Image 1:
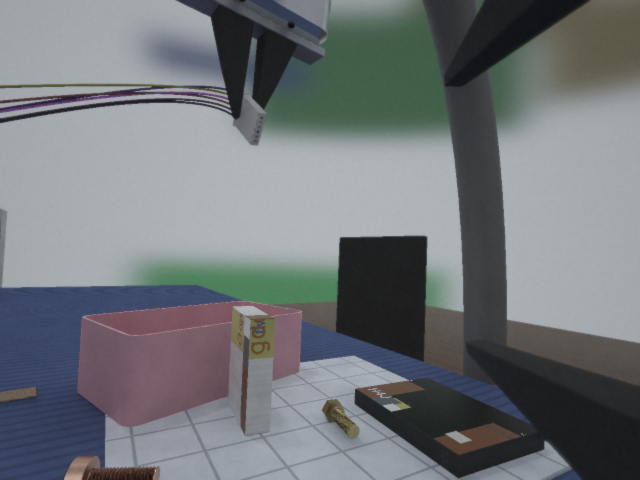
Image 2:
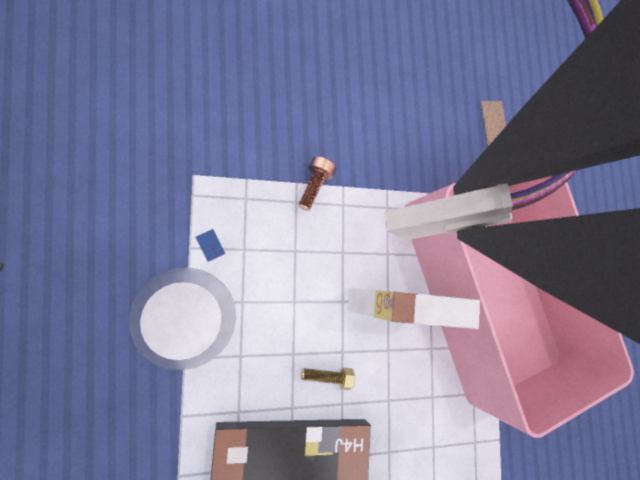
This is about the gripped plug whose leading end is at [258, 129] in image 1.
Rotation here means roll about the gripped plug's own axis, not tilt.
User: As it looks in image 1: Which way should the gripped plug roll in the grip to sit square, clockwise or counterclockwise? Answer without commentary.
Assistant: Clockwise
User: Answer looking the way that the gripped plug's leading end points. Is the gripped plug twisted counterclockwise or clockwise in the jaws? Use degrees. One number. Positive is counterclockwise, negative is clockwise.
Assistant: -7
